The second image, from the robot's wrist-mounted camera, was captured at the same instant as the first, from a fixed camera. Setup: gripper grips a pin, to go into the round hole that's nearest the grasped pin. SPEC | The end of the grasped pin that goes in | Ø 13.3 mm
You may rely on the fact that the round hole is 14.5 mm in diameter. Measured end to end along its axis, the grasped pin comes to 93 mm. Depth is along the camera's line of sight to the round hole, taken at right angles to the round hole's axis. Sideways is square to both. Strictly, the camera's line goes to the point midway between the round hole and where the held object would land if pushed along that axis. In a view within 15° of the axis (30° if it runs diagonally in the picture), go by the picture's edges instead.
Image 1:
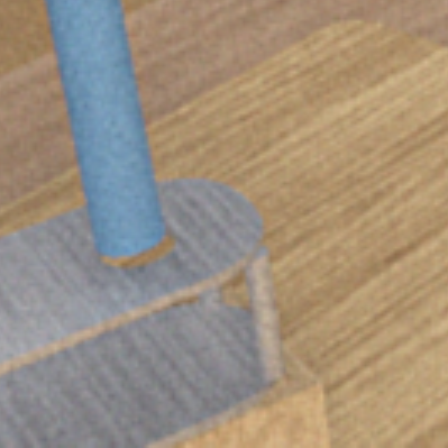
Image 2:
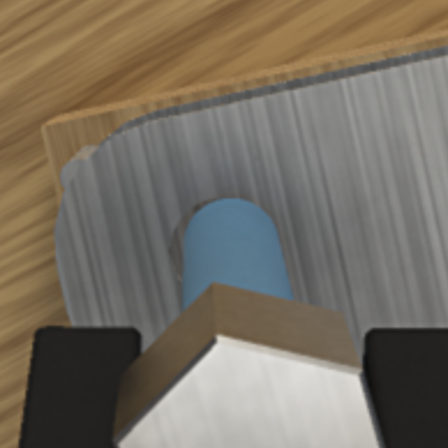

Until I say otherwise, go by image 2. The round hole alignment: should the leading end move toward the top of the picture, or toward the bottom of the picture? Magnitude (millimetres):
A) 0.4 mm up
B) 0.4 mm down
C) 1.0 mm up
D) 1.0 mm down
D

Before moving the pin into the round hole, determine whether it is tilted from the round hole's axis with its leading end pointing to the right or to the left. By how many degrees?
1° left

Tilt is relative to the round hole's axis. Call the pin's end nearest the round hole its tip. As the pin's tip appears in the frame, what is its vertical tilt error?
Tip tilted up

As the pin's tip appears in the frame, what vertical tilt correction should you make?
Tip tilted down

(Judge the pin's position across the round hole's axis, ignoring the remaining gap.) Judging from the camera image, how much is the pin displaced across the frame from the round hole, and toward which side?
1.3 mm toward the right

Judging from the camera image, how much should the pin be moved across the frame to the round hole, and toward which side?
1.3 mm toward the left
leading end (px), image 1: [130, 239]
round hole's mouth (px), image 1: [138, 245]
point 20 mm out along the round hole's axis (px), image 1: [123, 156]
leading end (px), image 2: [231, 245]
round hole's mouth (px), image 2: [221, 249]
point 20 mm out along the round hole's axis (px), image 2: [222, 270]
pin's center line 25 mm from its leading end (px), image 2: [236, 288]
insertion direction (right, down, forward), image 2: [0.01, -0.06, 1.00]
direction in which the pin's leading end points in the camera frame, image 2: [-0.01, -0.15, 0.99]
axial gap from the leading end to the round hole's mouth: 2.5 mm
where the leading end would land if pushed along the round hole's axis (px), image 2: [231, 243]
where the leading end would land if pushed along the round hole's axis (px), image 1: [132, 249]
